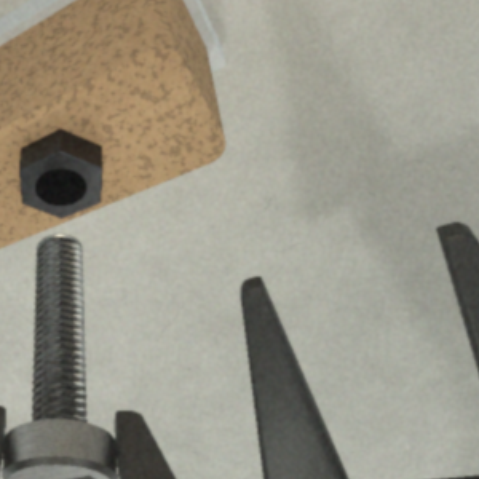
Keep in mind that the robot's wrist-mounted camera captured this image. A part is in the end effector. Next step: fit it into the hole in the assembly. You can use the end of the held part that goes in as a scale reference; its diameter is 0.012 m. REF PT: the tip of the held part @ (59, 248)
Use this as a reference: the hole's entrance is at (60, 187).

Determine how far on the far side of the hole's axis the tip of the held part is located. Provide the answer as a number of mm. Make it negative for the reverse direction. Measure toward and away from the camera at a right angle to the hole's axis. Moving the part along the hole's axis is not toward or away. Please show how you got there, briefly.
Leading end at (59, 248), hole at (60, 187)
Gap along the axis ≈ 15.0 mm
Pushed straight in, it lands at (60, 205)
Its miss has a component of 17.0 px further from the camera
Scale that way ≈ 2.72 px/mm
Offset = 17.0 / 2.72 = 6.2 mm
Answer: 6.2
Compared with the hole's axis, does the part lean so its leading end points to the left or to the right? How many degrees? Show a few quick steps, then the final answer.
Leading end at (59, 248)
50 mm back along its center line: (59, 431)
If it were straight, that would be at (55, 432)
The difference has a component of 4.0 px to the right
At about 4.86 px/mm, that's 4.0 / 4.86 = 0.8 mm
Its rear end leans asin(0.8 / 50) = 1° that way, so its leading end points to the left
Answer: left, 1°
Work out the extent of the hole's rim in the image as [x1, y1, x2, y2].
[34, 168, 86, 206]
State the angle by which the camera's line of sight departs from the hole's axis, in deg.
44°
